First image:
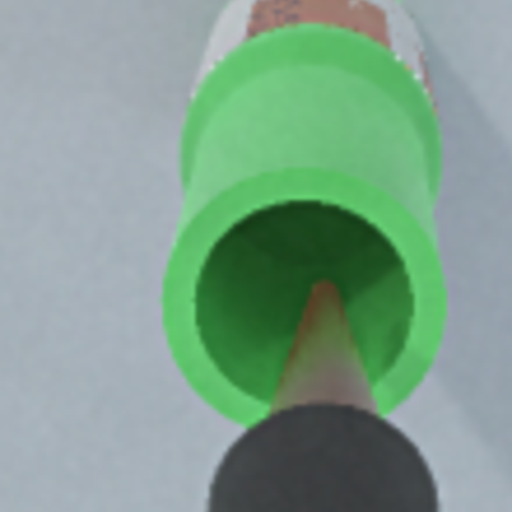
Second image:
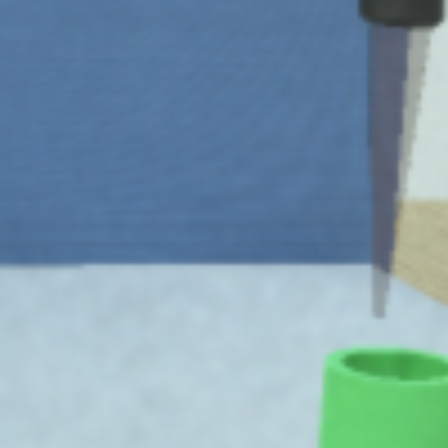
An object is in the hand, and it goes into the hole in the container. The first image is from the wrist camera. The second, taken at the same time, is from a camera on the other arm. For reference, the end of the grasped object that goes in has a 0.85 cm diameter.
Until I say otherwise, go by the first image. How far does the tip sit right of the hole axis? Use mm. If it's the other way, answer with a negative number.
1.4

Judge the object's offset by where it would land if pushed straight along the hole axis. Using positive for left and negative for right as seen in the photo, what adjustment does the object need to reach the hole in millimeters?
+1.4 mm

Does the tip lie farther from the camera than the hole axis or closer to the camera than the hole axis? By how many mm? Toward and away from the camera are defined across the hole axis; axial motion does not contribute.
closer, 2.9 mm
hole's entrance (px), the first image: [303, 306]
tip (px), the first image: [324, 292]
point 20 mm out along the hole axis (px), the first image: [299, 396]
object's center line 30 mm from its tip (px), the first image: [323, 444]
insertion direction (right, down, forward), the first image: [0.02, -0.39, 0.92]
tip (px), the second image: [378, 314]
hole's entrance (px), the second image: [398, 365]
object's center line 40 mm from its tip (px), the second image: [401, 17]
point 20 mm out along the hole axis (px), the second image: [410, 217]
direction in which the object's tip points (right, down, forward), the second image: [-0.08, 1.00, 0.04]
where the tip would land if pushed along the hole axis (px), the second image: [374, 363]
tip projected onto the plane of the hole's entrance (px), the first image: [325, 266]

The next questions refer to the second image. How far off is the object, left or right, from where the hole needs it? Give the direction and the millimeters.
3.2 mm left

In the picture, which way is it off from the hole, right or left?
left
